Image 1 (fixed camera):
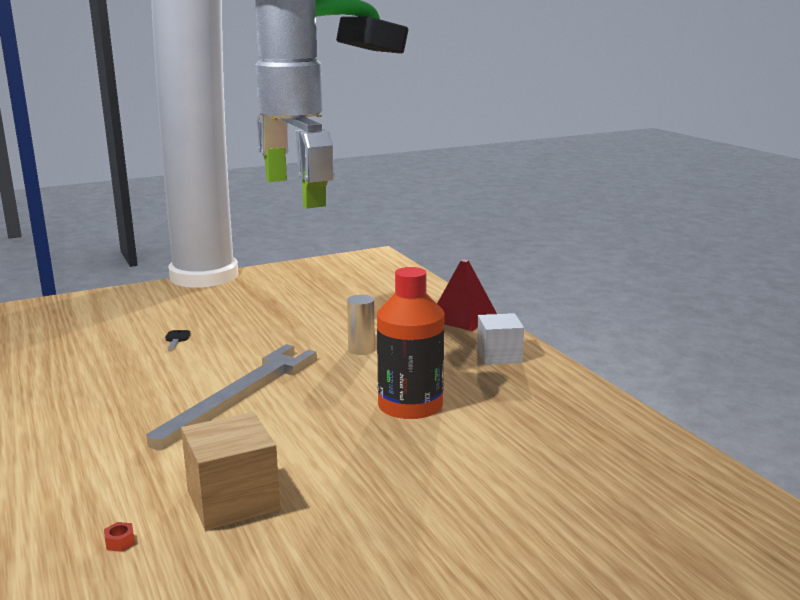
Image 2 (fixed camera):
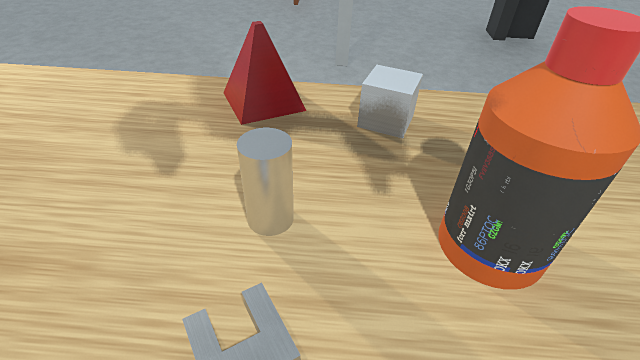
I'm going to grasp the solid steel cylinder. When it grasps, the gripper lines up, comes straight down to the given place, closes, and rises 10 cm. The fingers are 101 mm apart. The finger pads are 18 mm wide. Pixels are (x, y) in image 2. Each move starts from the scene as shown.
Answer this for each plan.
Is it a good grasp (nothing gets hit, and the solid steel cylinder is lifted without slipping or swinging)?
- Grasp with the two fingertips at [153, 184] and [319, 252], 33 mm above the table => No
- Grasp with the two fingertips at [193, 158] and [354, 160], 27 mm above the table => No
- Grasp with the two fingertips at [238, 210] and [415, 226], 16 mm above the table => No
